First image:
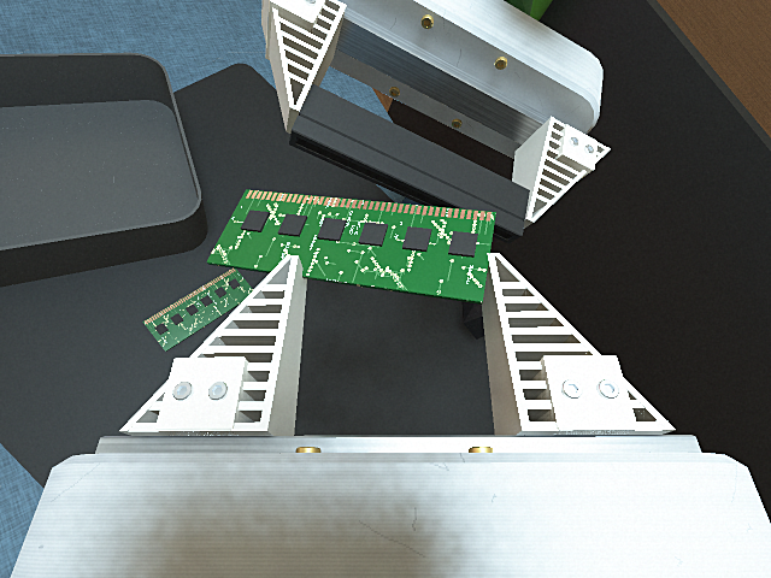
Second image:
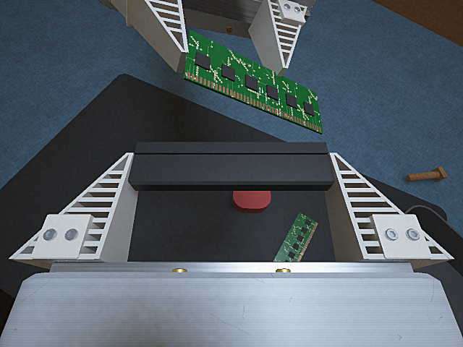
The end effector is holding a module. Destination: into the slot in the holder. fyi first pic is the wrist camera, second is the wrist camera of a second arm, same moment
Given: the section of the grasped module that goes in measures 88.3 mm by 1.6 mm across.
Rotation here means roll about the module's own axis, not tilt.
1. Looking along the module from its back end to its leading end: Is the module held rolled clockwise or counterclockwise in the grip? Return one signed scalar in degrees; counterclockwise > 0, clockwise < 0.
7
